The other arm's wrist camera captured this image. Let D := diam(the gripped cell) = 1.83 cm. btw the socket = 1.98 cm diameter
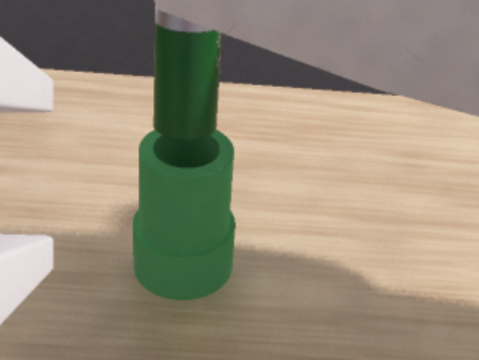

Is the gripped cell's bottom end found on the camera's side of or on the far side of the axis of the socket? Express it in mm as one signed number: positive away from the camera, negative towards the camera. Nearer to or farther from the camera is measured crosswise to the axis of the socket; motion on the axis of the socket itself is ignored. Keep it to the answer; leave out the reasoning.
-1

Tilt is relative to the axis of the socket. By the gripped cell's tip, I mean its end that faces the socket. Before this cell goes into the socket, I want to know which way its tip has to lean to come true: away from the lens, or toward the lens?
Away from the lens

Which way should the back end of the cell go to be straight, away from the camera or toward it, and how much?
Toward the camera, 9.3 degrees.

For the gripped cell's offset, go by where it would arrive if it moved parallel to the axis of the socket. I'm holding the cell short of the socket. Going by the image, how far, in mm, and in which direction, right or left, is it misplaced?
1 mm, left

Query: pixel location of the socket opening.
x=186, y=148

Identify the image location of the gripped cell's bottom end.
x=184, y=127

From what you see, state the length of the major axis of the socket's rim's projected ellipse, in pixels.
67

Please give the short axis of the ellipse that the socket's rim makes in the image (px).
39

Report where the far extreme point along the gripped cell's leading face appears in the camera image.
x=185, y=114

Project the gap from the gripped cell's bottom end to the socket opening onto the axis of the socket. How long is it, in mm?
8 mm

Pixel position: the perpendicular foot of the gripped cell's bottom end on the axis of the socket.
x=187, y=125

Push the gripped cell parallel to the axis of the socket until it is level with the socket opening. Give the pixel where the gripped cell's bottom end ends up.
x=184, y=149

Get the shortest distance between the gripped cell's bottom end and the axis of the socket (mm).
1
